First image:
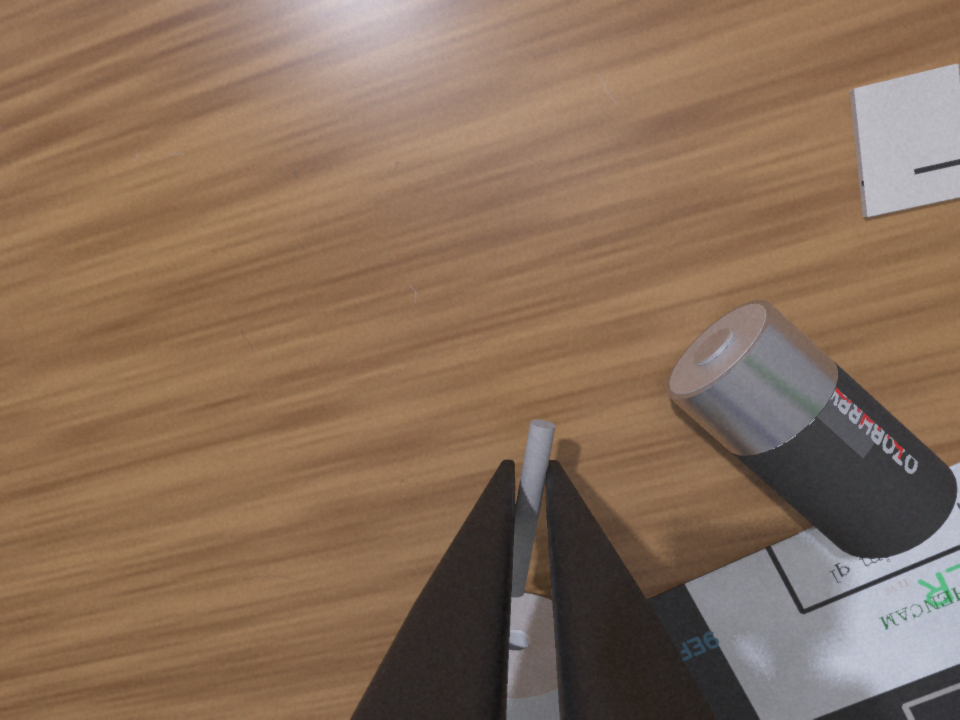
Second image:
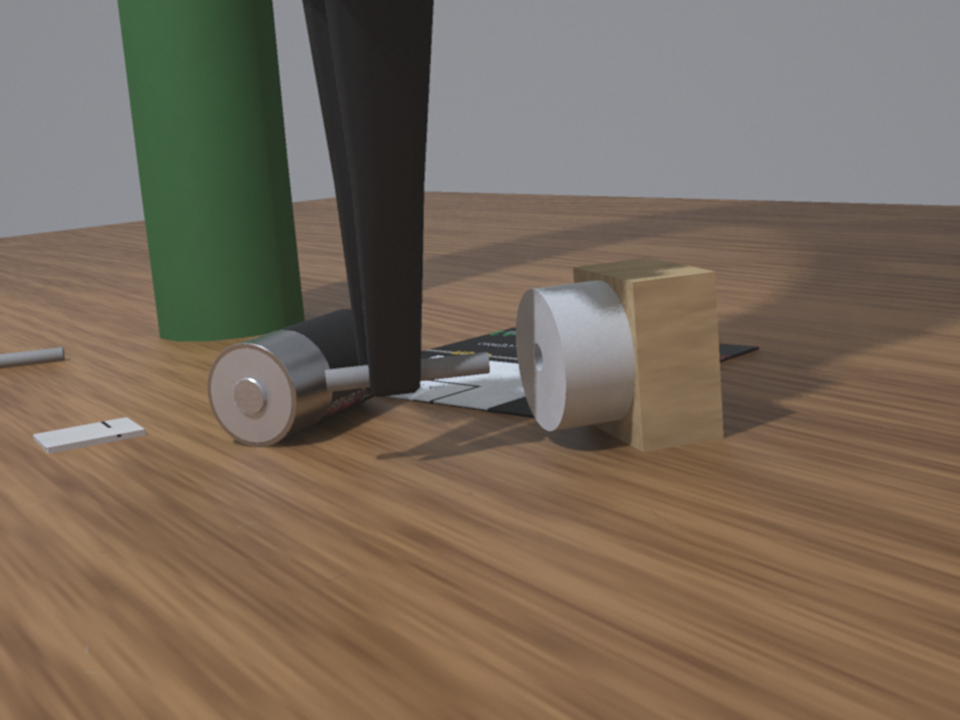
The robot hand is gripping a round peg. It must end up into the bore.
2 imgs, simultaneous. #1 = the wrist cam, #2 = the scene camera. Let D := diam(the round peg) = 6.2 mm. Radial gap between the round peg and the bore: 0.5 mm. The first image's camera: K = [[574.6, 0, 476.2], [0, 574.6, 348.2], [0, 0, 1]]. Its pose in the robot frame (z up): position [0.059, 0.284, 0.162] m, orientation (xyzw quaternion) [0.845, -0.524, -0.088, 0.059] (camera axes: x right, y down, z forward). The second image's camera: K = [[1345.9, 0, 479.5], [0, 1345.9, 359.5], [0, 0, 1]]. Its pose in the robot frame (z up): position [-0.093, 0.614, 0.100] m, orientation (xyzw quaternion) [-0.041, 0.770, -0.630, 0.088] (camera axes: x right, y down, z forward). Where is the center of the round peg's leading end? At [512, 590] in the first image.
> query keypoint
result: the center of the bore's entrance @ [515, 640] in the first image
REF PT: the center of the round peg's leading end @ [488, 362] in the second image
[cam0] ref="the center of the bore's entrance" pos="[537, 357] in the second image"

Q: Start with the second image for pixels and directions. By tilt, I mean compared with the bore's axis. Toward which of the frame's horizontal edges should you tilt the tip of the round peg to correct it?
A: Toward the top edge

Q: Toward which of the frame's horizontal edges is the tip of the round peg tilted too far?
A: Toward the bottom edge

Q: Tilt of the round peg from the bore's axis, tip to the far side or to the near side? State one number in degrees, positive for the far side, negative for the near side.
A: -10

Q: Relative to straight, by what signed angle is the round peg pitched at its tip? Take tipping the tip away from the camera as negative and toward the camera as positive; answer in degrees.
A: +10°

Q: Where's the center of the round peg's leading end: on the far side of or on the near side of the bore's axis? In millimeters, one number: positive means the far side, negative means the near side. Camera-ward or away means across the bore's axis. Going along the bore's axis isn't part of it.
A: -0.6

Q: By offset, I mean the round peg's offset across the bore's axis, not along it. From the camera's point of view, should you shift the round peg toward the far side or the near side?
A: The far side
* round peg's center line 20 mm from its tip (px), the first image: [525, 520]
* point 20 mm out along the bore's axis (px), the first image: [514, 571]
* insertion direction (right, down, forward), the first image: [0.03, 0.98, 0.19]
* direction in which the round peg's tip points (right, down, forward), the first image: [-0.15, 0.97, 0.20]
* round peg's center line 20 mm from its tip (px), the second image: [418, 370]
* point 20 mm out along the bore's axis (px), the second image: [471, 366]
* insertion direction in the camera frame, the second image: [0.95, -0.14, 0.28]
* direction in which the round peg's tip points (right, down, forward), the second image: [0.99, -0.11, 0.11]
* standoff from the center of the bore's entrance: 15.1 mm
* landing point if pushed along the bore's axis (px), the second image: [538, 355]
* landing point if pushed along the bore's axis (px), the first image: [513, 641]

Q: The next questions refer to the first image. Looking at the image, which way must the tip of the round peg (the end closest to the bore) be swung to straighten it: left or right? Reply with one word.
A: right

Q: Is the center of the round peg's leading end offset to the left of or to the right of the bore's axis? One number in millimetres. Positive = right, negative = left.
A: -0.5
